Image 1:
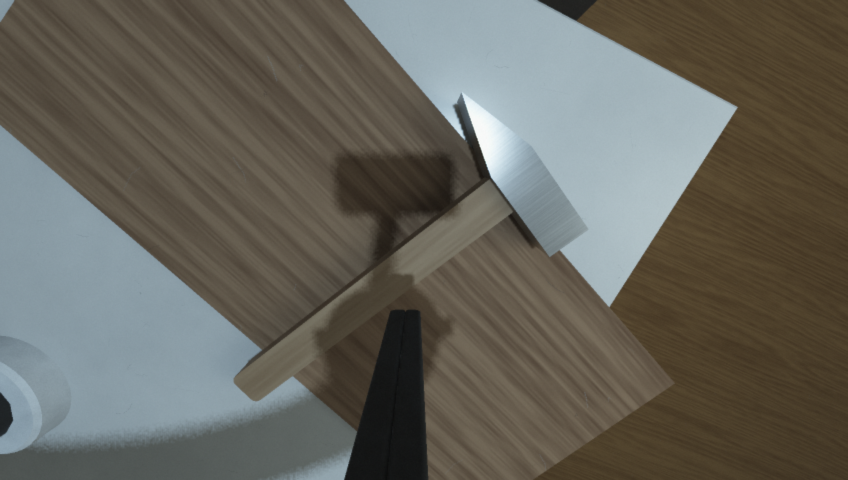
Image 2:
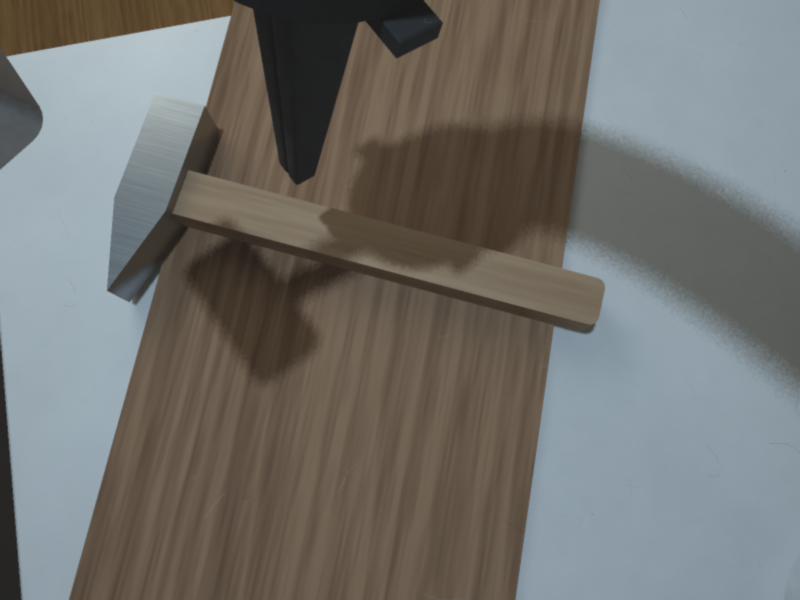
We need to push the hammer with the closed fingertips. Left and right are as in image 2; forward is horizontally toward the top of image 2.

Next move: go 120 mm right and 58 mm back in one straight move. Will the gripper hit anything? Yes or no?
No
